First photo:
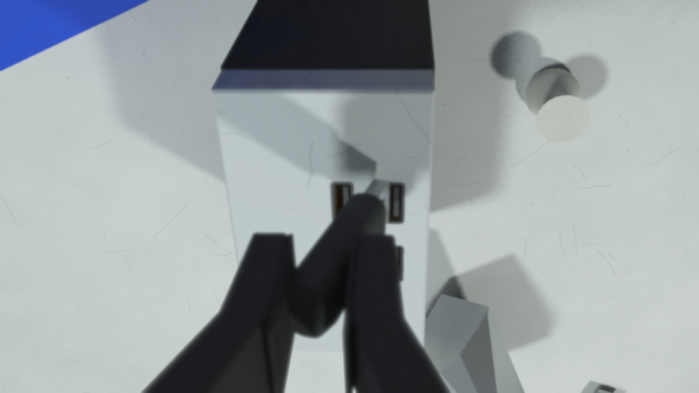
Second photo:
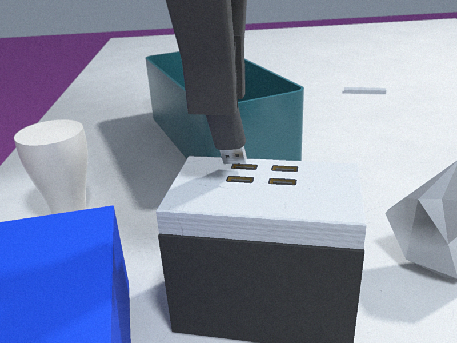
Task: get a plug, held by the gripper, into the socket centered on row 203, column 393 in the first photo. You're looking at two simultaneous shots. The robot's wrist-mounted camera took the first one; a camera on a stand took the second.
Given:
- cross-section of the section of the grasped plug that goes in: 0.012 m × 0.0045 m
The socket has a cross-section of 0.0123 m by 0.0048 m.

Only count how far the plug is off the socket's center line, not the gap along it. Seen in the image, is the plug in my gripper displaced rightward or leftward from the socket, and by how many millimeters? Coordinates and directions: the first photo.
Leftward, 3 mm

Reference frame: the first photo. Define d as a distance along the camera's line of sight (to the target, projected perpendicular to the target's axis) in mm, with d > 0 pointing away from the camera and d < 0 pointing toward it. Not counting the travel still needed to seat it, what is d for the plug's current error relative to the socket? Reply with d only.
-4

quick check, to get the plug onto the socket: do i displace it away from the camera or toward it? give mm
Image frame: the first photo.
away from the camera, 4 mm

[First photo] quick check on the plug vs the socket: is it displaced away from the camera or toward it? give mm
toward the camera, 4 mm

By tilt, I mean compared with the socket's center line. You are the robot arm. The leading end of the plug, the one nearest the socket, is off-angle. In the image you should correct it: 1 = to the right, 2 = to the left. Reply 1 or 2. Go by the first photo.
2

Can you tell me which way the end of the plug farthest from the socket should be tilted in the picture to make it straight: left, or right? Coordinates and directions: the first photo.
Right

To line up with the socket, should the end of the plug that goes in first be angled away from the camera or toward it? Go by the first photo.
toward

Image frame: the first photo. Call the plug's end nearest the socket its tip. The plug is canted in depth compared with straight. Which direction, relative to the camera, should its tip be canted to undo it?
Toward the camera
